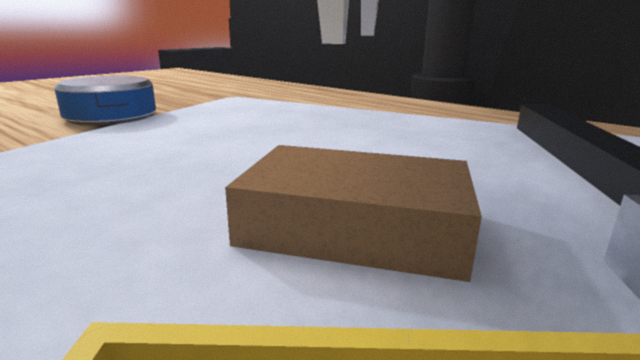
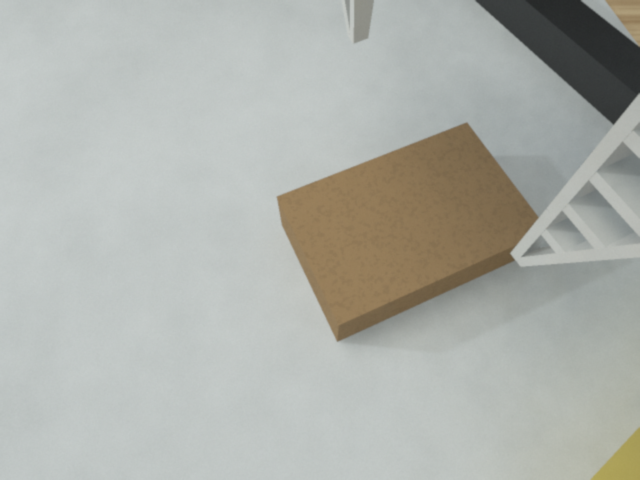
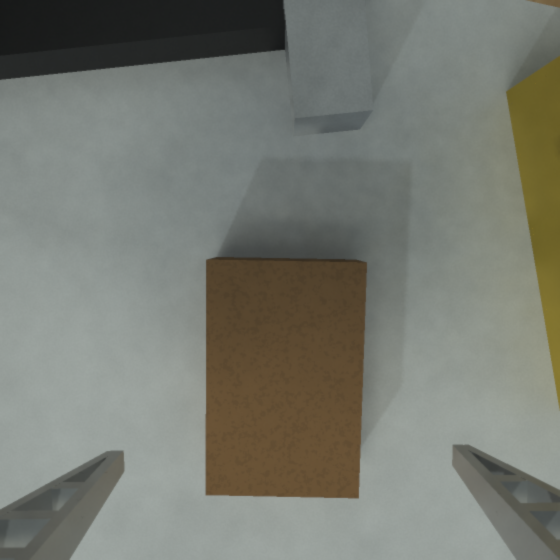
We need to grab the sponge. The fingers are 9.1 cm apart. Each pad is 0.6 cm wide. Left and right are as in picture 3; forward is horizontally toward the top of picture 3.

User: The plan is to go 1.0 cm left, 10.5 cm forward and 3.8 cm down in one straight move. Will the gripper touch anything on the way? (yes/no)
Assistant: no
